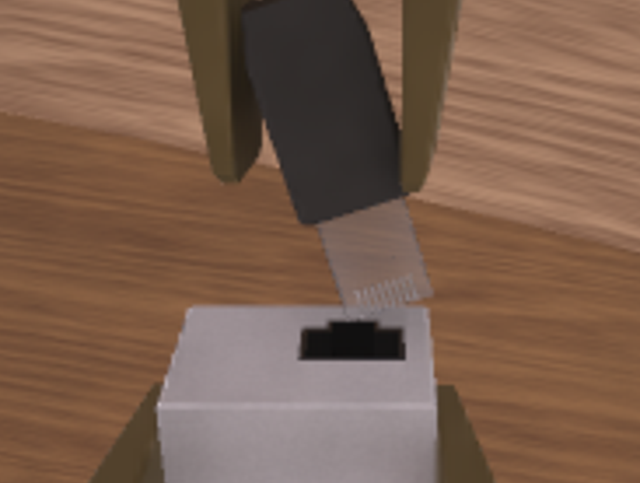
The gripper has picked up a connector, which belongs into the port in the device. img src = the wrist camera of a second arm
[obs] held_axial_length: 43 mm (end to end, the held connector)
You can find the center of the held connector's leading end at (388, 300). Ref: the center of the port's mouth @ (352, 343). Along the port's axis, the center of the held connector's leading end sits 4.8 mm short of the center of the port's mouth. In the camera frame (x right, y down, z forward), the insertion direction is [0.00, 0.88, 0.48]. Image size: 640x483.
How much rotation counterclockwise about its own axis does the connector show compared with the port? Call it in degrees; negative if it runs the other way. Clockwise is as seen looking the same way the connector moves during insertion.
7

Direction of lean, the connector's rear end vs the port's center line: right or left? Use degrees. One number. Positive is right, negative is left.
-16

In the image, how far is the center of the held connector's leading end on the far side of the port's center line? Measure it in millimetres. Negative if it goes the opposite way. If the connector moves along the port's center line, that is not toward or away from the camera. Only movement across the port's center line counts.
3.0

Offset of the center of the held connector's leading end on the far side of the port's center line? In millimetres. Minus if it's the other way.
3.0

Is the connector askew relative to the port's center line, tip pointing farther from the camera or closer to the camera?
closer

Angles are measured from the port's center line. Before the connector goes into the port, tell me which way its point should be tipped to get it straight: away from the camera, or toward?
Away

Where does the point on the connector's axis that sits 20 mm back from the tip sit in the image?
(344, 161)

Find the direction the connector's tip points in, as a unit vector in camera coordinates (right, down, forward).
[0.28, 0.86, 0.43]

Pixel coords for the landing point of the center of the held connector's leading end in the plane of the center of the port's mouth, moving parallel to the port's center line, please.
(388, 332)
